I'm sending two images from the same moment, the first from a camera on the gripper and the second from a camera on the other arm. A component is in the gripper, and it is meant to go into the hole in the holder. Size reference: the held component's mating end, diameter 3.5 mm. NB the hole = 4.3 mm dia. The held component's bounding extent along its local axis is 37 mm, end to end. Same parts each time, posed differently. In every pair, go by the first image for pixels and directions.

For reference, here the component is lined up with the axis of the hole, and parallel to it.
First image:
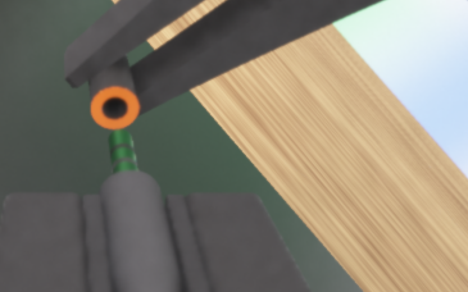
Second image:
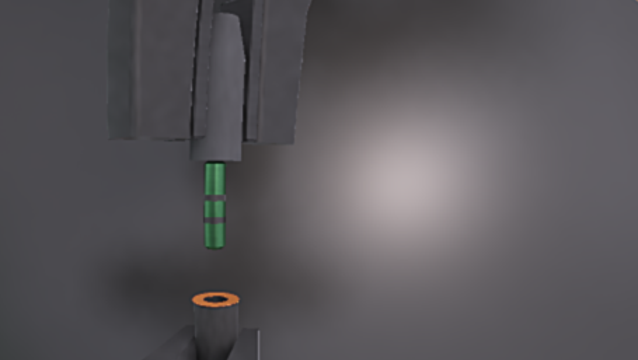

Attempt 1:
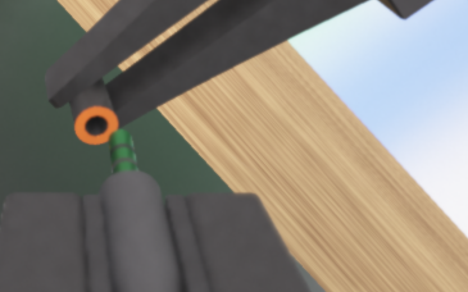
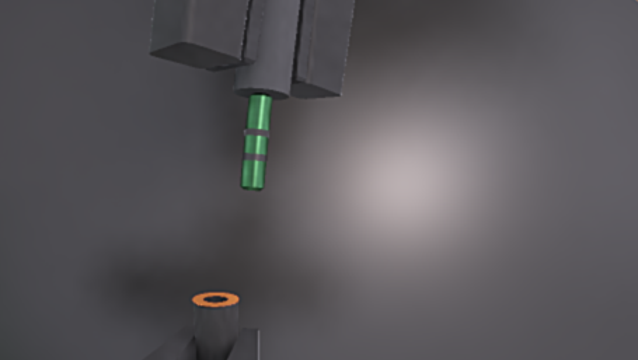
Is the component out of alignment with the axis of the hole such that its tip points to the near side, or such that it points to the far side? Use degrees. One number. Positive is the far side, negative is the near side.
1.5
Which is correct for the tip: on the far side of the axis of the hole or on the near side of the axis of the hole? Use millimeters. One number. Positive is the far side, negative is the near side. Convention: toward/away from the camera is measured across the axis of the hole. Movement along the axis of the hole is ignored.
-9
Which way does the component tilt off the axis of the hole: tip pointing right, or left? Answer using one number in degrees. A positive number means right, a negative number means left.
4.9

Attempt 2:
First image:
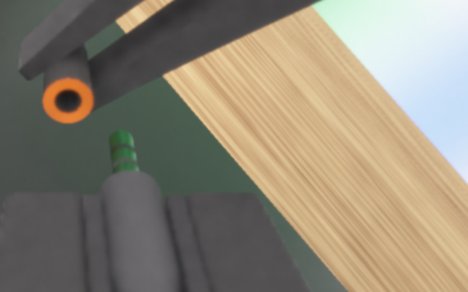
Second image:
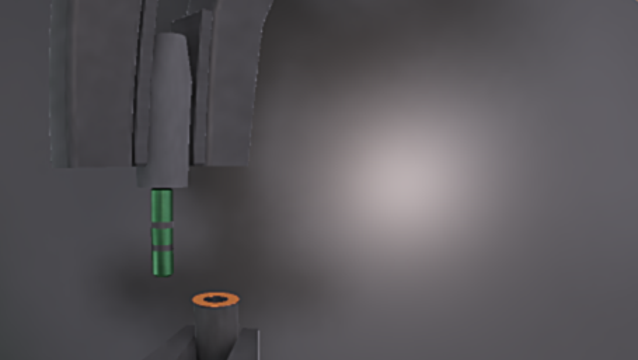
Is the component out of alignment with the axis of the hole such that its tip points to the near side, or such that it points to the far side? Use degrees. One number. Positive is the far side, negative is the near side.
0.2
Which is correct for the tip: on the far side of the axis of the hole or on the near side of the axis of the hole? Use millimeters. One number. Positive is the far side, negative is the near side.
5
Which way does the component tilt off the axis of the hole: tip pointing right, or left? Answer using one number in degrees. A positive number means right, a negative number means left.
0.1

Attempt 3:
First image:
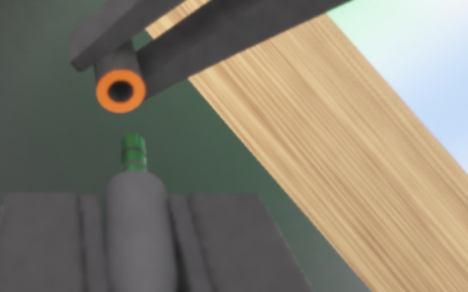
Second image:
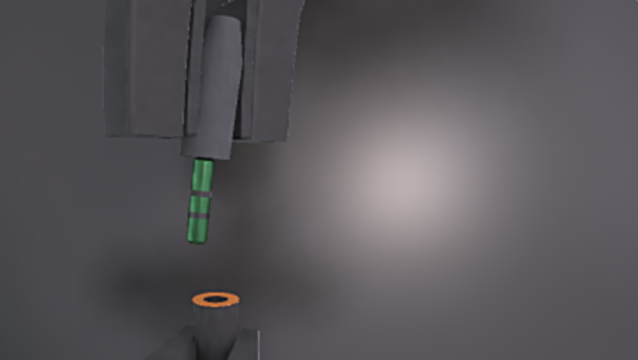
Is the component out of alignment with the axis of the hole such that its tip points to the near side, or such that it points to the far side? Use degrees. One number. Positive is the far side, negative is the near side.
3.5
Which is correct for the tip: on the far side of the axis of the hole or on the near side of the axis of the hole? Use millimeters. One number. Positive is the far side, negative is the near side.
4
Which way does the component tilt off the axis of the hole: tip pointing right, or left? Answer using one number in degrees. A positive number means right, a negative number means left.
4.1

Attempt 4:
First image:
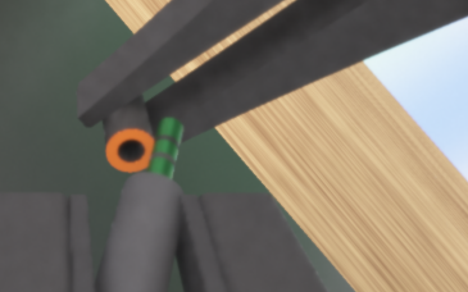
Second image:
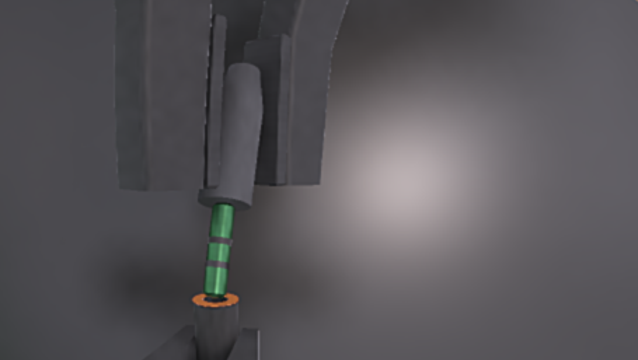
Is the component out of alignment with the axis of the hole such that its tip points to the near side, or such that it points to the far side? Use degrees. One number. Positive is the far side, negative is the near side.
-6.3
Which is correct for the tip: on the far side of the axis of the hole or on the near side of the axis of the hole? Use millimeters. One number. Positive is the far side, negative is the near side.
-5
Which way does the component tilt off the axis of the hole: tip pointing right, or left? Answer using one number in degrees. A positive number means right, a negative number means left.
19.5
